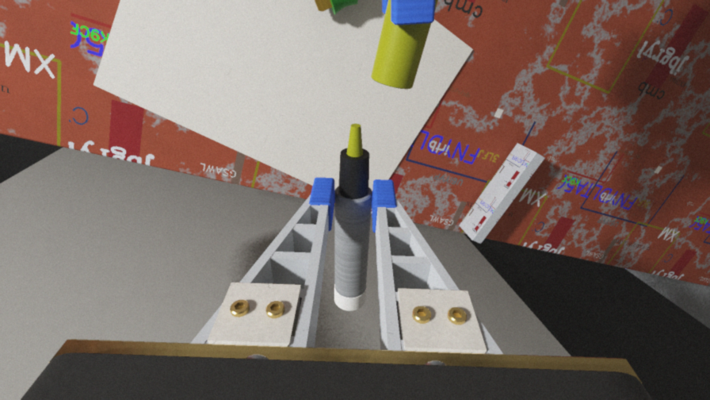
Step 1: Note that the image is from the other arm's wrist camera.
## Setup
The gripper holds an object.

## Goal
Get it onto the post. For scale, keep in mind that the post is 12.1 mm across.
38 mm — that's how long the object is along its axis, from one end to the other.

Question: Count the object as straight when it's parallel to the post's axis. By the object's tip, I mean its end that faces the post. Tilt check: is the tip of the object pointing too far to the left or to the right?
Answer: left

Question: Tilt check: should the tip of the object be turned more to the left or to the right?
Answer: right

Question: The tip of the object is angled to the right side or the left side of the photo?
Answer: It is angled to the left side.

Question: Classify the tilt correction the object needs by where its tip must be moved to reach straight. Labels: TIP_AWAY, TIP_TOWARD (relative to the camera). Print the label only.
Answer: TIP_AWAY

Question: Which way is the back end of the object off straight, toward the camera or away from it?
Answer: Away from the camera, by 3°.

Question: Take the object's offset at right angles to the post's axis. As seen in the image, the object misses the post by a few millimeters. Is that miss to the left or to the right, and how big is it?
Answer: To the right, 12.0 mm

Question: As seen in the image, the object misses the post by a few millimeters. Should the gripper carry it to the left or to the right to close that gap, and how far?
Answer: To the left, 12.0 mm

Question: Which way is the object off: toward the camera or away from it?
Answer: Away from the camera, 16.1 mm.
